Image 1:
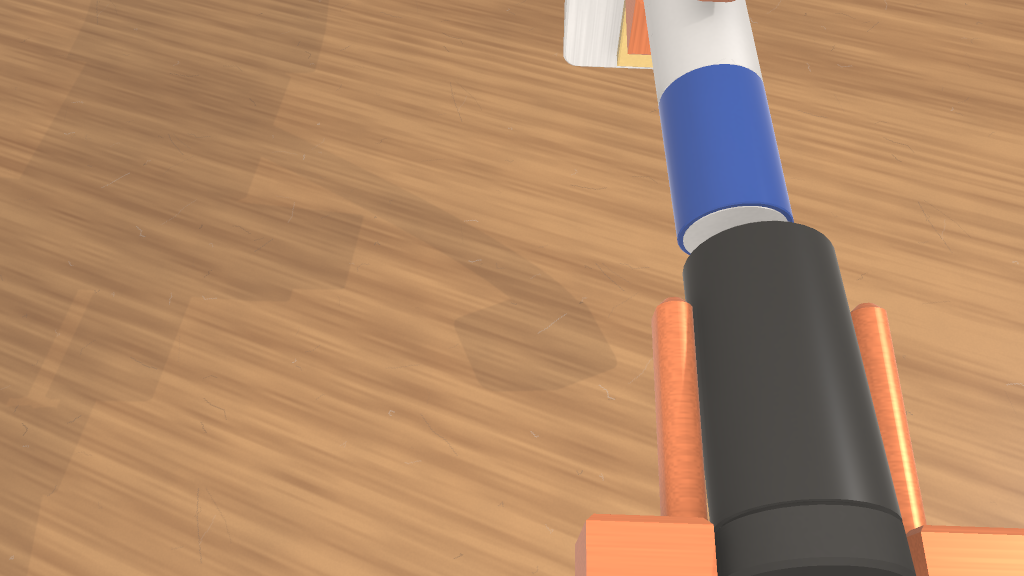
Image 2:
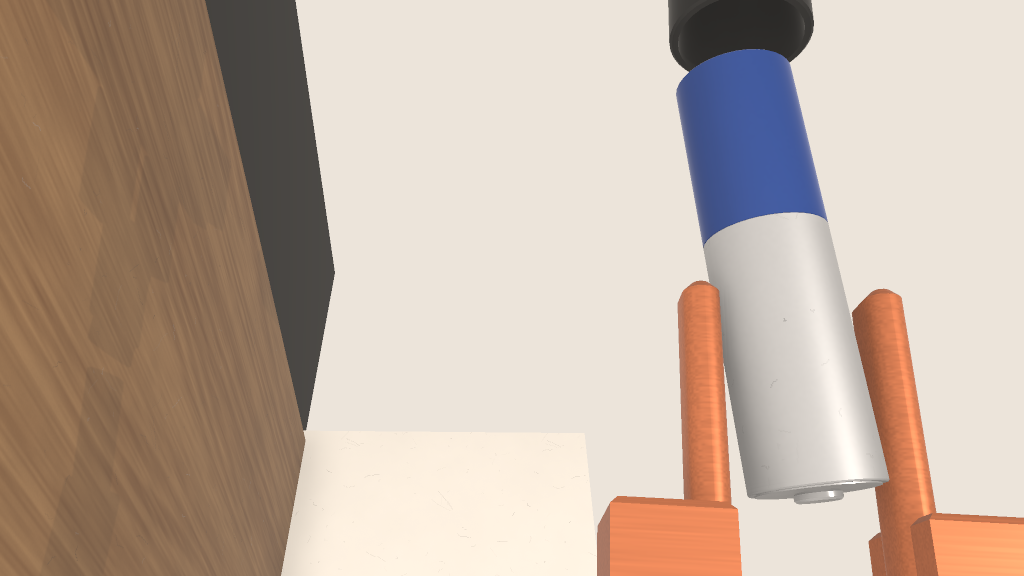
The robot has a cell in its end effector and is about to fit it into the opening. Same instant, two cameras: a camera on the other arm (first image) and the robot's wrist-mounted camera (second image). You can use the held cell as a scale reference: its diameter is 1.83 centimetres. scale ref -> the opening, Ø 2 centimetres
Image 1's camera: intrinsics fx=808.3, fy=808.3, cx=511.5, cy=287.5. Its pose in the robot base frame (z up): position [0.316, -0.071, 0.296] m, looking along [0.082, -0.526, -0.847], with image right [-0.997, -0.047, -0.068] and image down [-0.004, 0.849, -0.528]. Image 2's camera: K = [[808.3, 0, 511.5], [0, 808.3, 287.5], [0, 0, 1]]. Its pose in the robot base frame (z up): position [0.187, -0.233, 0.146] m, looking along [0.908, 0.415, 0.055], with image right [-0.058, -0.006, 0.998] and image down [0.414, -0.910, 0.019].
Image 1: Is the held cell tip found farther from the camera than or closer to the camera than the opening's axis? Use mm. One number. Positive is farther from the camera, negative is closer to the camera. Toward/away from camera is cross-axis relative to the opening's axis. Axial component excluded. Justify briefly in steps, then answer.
Image 1: tip at [735, 235], opening at [757, 266]
Image 2: tip at [732, 82], opening at [740, 38]
Let g be the gap along the axis, d the offset away from image 1's camera, and s the offset to the right in image 1
s ≈ -2.5 mm
In image 1 it looks 5.6 mm out along the axis: 0.81 g - 0.58 d - 0.01 s = 5.6
In image 2 it looks -1.7 mm across the axis (right is positive): -0.81 d + 0.58 s = -1.7
Solving: g = 7.1 mm, d = 0.3 mm
So: 0.3
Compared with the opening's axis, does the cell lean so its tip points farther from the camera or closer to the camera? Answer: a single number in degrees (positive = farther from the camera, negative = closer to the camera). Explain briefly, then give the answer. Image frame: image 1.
Tip at [735, 235]
30 mm back along its center line: [709, 90]
If it were straight, that would be at [714, 106]
The difference has a component of 18.4 px closer to the camera
At about 4.15 px/mm, that's 18.4 / 4.15 = 4.4 mm
Its tail end leans asin(4.4 / 30) = 8° that way, so its tip points farther from the camera
So: 8
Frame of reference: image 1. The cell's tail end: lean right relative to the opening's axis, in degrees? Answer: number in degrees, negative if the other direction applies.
-1
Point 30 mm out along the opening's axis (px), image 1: [732, 129]
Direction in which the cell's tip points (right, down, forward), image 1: [0.03, 0.89, -0.46]
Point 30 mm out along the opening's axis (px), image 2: [751, 198]
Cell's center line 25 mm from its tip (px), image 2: [761, 222]
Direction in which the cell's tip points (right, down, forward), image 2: [-0.08, -0.93, 0.35]
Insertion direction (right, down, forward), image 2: [0.06, -0.91, 0.40]
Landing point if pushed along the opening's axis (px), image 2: [730, 48]
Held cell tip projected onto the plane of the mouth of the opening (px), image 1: [740, 270]
